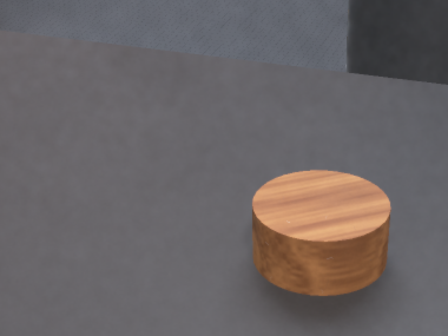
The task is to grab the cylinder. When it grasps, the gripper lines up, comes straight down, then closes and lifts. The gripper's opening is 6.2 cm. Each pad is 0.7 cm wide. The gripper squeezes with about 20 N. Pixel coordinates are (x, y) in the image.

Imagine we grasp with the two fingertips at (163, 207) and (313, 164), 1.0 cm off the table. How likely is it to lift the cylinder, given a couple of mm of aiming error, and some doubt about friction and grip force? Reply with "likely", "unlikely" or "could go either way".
unlikely
